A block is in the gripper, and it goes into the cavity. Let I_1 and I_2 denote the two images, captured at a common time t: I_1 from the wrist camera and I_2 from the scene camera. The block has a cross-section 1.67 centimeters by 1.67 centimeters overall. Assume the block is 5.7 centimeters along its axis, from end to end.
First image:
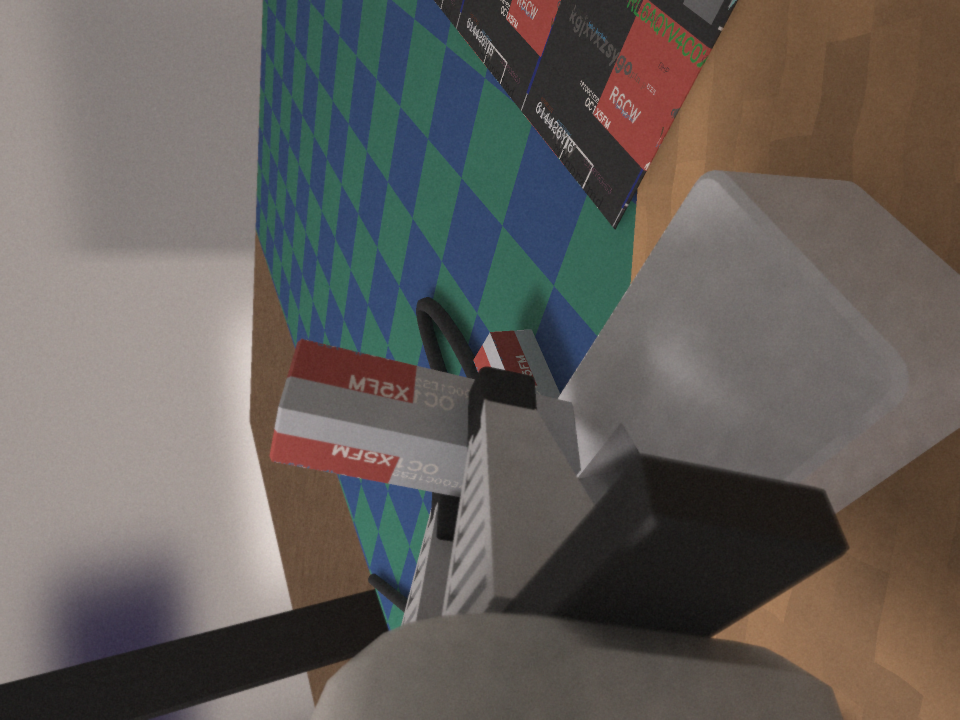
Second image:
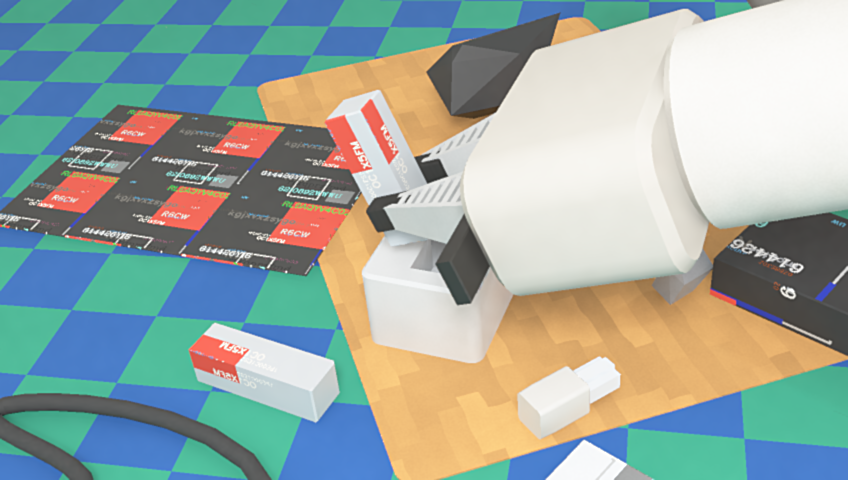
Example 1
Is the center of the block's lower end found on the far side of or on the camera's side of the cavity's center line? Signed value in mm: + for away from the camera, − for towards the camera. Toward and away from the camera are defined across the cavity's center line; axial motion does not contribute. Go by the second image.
+4.4

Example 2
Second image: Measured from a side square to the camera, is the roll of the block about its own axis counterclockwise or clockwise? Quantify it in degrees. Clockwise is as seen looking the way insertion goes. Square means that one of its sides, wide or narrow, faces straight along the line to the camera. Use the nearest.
36° clockwise

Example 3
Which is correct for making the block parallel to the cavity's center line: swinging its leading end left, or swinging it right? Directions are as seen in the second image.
left

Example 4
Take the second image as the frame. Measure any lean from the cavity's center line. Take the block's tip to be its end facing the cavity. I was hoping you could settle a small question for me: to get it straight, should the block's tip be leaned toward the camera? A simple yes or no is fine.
No

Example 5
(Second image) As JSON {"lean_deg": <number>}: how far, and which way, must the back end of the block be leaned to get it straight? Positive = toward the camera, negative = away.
{"lean_deg": 11}

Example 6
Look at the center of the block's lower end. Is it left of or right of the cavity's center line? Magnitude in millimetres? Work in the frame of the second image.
10.3 mm left

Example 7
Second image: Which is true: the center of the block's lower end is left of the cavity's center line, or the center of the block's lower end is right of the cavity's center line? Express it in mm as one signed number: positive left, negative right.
+10.3
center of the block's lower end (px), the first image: (560, 458)
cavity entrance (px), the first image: (622, 497)
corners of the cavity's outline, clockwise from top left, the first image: (621, 422), (679, 519), (623, 570), (576, 478)
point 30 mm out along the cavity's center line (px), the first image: (494, 526)
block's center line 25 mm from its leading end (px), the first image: (445, 433)
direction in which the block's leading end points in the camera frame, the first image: [0.94, 0.23, 0.23]
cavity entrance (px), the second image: (446, 255)
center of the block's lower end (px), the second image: (417, 231)
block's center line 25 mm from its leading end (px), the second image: (389, 177)
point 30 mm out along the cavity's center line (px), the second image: (441, 191)
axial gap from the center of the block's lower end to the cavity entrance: 9.4 mm
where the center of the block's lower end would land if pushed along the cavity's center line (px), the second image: (419, 251)
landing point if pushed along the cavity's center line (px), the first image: (597, 451)

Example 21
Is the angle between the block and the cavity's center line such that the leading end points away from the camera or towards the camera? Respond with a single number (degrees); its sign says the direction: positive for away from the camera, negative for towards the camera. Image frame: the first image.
-8

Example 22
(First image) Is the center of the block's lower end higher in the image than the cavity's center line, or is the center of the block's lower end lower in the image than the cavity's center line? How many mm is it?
10.1 mm higher
